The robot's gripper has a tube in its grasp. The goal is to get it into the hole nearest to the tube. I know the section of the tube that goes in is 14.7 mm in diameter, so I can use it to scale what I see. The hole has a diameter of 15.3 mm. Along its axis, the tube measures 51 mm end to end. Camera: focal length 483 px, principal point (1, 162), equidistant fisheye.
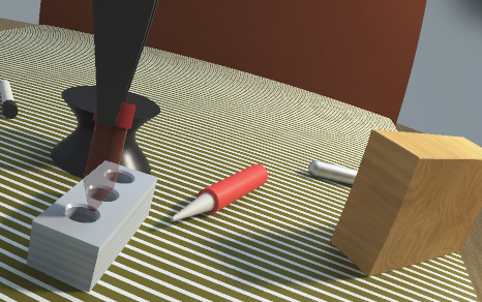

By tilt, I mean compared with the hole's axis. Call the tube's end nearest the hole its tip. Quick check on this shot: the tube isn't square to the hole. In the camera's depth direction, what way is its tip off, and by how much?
Toward the camera, 15.8°
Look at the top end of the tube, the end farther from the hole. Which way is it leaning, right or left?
Right
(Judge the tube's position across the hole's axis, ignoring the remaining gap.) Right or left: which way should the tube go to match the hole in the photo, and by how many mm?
Left, 4.5 mm
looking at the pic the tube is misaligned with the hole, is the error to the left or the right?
to the right
